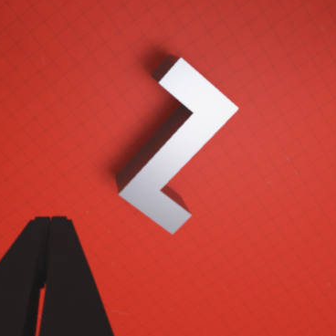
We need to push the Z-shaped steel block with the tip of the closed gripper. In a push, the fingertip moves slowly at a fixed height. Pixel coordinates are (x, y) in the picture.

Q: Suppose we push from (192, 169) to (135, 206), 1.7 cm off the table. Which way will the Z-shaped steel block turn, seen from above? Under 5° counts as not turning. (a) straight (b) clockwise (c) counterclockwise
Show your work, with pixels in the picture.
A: In the picture, it goes mostly left.
The center of mass is at (171, 145).
The push's line passes below the center of mass.
Pushing left, below the center of mass, turns it clockwise.
Answer: b
